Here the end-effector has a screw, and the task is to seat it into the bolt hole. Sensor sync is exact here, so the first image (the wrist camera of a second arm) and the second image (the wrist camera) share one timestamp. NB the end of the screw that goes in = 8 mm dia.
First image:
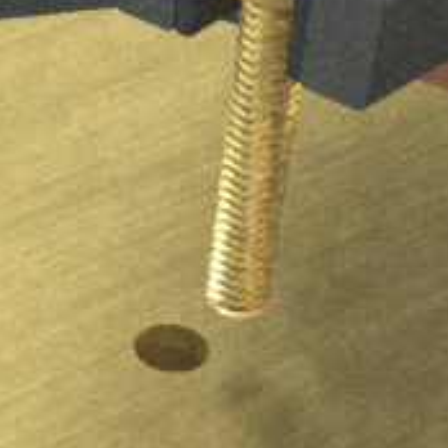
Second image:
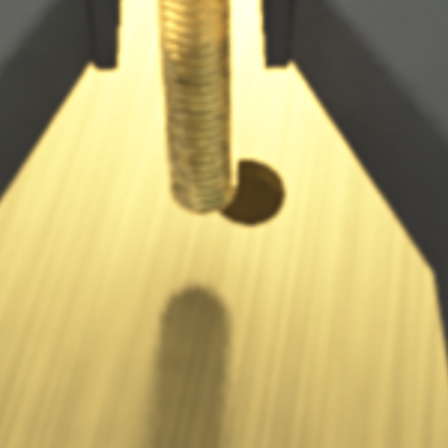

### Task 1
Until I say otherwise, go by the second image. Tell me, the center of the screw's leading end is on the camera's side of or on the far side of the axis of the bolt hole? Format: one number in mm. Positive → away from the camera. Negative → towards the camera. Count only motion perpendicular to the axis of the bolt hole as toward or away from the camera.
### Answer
-4.7
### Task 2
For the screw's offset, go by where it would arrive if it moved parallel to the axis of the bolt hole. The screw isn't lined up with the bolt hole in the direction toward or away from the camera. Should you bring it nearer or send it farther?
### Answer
Farther
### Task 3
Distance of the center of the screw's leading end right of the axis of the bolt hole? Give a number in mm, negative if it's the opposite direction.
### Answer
-5.6
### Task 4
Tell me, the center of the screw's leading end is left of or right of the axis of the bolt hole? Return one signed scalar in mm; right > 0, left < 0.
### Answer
-5.6
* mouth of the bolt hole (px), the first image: (171, 347)
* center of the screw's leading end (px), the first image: (236, 299)
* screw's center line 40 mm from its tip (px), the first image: (275, 22)
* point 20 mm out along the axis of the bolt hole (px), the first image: (185, 221)
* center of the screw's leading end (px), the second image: (201, 186)
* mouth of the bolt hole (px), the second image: (248, 191)
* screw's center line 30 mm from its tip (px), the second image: (195, 14)
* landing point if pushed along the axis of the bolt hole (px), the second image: (202, 225)
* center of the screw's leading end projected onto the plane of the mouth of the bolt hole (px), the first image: (229, 351)
